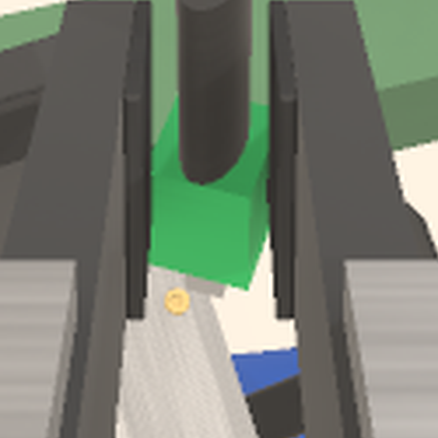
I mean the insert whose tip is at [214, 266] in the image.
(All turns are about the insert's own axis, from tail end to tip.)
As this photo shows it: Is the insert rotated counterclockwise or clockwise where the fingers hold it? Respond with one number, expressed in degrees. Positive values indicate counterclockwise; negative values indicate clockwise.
-18

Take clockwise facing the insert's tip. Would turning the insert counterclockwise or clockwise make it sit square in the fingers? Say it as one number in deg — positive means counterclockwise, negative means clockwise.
-18

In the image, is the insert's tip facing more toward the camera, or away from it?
Away

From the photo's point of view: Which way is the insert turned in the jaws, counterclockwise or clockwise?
Clockwise

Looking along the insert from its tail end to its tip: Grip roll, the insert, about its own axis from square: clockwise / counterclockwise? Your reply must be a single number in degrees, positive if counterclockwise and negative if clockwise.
-18
